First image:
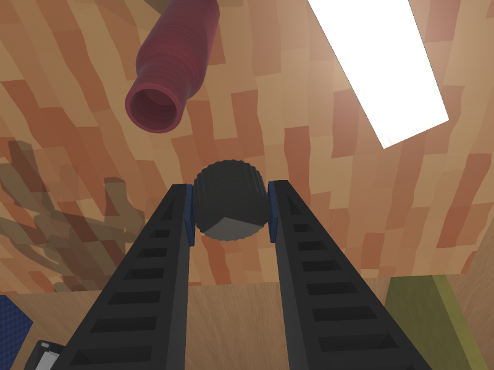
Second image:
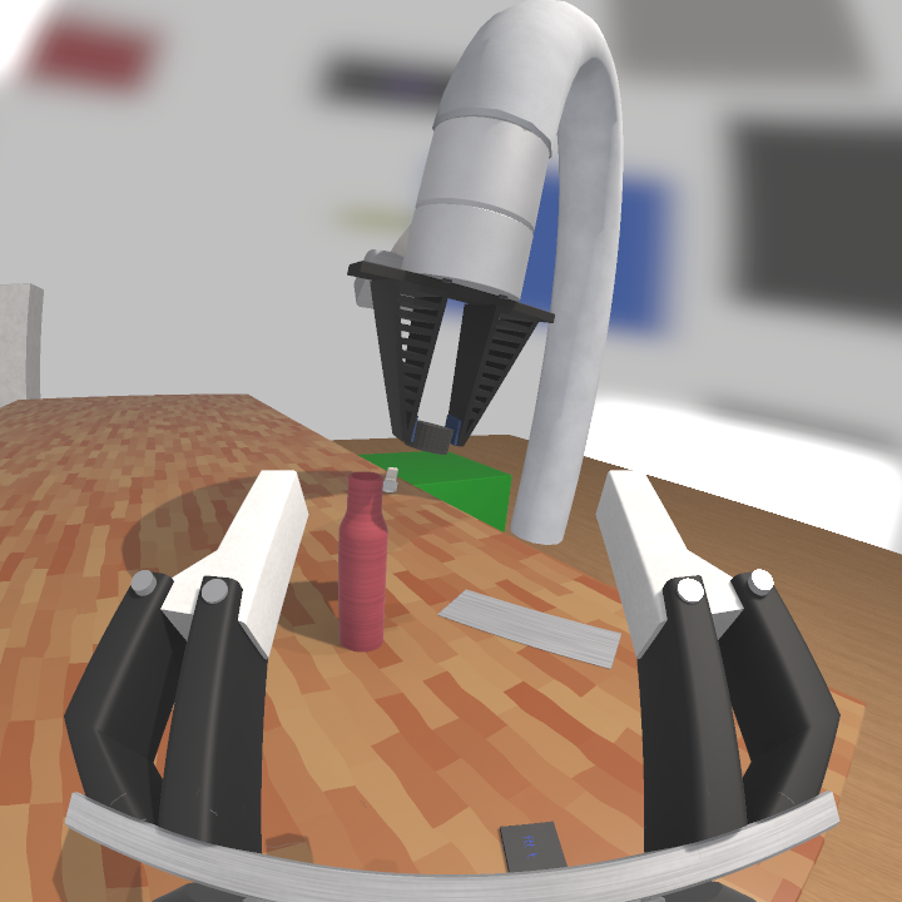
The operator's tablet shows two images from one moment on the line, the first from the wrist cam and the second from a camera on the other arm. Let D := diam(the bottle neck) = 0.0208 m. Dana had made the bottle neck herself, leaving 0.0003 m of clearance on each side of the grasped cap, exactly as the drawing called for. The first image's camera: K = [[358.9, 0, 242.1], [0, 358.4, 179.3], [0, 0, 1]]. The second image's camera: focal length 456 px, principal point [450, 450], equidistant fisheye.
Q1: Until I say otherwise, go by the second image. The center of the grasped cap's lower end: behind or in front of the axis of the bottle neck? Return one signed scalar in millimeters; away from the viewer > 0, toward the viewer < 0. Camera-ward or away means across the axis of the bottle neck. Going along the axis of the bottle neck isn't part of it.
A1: -6.8
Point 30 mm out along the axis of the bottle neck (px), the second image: [368, 425]
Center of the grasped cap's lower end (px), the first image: [227, 187]
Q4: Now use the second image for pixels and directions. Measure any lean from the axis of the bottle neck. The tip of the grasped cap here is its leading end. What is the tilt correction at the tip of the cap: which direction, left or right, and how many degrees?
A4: Right, 9.9°
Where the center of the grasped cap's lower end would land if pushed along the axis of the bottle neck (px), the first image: [231, 153]
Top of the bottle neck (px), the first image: [153, 110]
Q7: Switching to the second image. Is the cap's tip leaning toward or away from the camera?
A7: It's leaning toward the camera.
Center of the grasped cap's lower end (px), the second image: [425, 448]
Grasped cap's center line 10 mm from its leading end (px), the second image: [430, 431]
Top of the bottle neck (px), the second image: [365, 475]
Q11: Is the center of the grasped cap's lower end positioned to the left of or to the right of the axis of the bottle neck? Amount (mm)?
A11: Right, 33.1 mm
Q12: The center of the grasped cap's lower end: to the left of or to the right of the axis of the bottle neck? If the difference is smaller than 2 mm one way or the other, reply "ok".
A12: Right
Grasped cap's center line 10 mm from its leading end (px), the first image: [231, 207]
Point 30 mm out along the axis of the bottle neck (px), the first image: [131, 161]
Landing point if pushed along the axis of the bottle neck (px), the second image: [422, 483]
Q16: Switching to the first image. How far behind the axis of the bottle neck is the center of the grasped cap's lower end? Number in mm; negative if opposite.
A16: 10.5
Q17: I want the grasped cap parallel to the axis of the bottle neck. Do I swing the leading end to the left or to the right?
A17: Right
